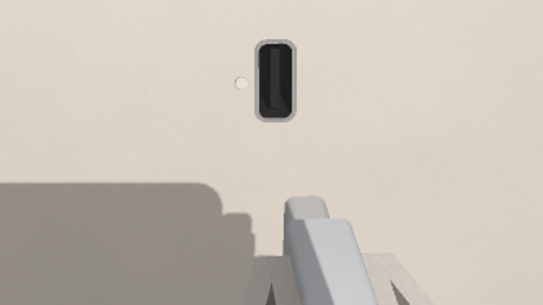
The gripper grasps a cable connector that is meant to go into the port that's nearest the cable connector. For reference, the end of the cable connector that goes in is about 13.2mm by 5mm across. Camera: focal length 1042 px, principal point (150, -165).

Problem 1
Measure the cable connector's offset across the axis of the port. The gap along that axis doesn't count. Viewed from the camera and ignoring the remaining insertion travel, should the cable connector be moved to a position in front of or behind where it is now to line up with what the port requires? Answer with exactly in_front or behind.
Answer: behind
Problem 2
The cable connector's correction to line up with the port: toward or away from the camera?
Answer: Away
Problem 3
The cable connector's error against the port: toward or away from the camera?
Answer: Toward
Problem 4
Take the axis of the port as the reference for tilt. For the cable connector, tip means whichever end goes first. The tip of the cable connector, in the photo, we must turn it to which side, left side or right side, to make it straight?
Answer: right
